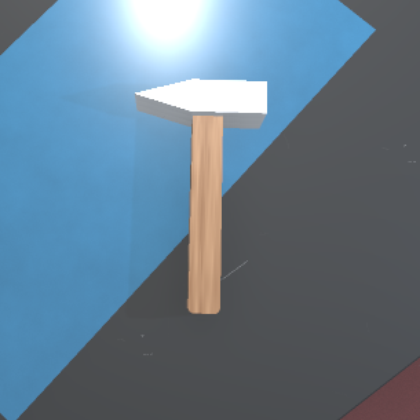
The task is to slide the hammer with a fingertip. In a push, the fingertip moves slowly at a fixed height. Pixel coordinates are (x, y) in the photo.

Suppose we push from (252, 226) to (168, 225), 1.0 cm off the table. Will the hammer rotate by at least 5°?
Yes.
